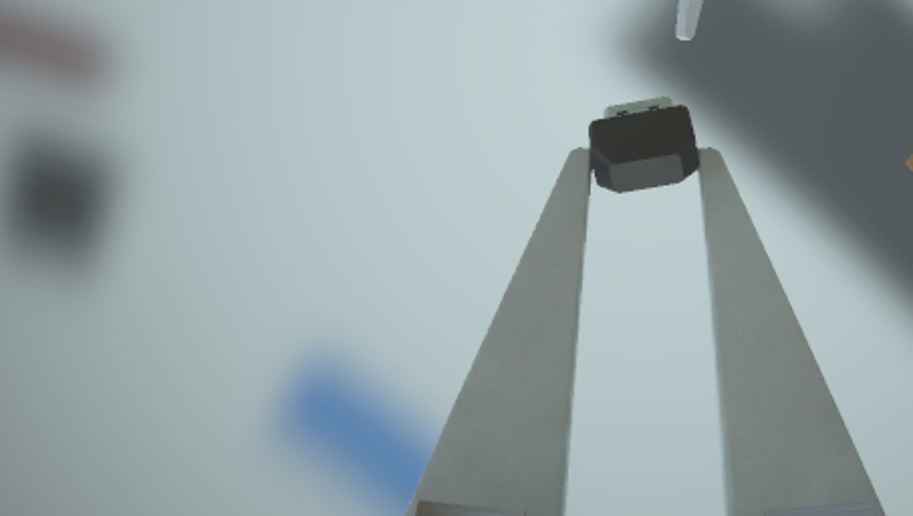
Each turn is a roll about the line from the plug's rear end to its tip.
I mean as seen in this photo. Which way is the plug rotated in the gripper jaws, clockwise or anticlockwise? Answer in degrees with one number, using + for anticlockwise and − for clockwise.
+9
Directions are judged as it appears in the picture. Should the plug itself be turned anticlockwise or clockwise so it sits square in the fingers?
Clockwise
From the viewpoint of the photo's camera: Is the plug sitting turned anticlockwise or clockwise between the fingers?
Anticlockwise
